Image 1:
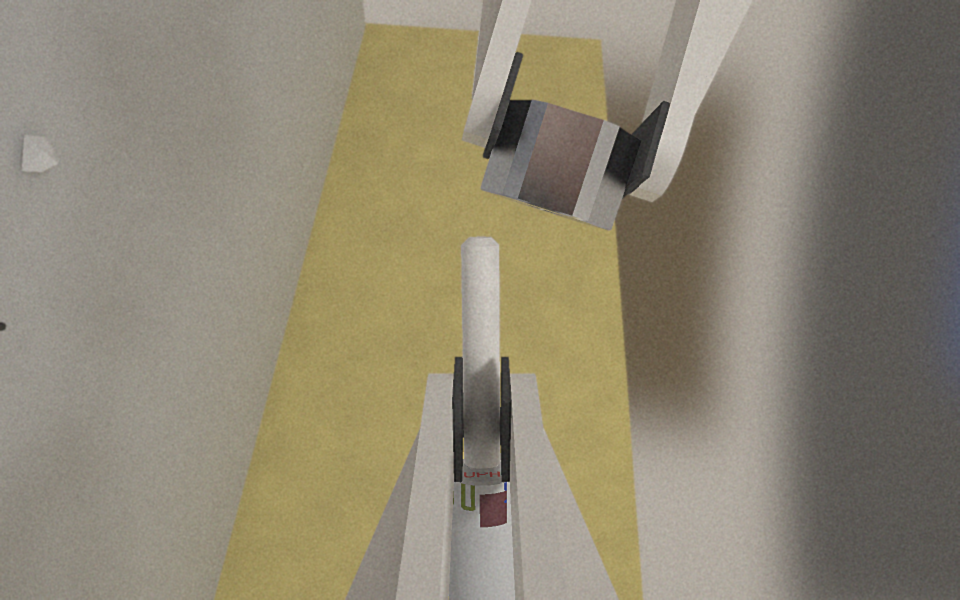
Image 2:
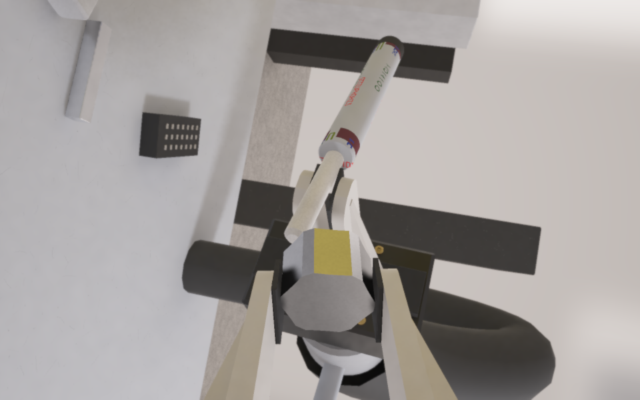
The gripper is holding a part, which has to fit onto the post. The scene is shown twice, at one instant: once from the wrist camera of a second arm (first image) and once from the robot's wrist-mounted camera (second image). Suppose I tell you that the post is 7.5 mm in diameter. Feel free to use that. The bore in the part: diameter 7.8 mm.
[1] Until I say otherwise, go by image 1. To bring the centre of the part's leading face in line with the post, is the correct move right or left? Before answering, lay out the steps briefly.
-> Leading end at [545, 210], post at [480, 237]
Gap along the axis ≈ 5.1 mm
Pushed straight on, it lands at [545, 236]
Its miss has a component of 65.0 px right
Scale that way ≈ 5.07 px/mm
Offset = 65.0 / 5.07 = 12.8 mm
Final answer: Left

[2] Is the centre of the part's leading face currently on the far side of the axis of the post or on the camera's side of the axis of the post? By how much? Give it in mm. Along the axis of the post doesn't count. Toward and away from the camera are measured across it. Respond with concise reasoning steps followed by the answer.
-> Image 1: leading end at [545, 210], post at [480, 237]
Image 2: leading end at [326, 258], post at [293, 239]
Let g be the gap along the axis, d the offset away from image 1's camera, and s the offset to the right in image 1
s ≈ 12.8 mm
In image 1 it looks 5.2 mm out along the axis: 1.0 g + 0.07 d = 5.2
In image 2 it looks 0.5 mm out along the axis: 0.76 g - 0.62 d - 0.2 s = 0.5
Solving: g = 5.1 mm, d = 1.3 mm
Final answer: Far side, 1.3 mm

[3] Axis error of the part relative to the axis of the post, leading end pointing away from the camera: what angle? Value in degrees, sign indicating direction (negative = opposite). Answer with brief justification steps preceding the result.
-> If it were straight, the part would be seen about 88° from end-on
It's seen about 91° from end-on
Its rear end leans 91 - 88 = 3° away from the camera, so its leading end points towards the camera
Final answer: -3

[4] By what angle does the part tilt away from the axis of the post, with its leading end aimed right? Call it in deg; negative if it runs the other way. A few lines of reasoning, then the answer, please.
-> Leading end at [545, 210]
10 mm back along its center line: [561, 161]
If it were straight, that would be at [545, 158]
The difference has a component of 15.9 px right
At about 5.15 px/mm, that's 15.9 / 5.15 = 3.1 mm
Its rear end leans asin(3.1 / 10) = 18° that way, so its leading end points left
Final answer: -18
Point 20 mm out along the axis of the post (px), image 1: [479, 133]
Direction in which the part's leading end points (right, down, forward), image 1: [-0.30, 0.95, 0.13]
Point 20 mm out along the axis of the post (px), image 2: [270, 285]
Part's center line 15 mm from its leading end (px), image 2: [327, 296]
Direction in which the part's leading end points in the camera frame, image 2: [0.00, -0.64, 0.77]
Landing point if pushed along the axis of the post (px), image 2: [331, 246]

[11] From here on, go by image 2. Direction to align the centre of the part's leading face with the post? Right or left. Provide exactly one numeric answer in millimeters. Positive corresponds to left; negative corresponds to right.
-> 12.0
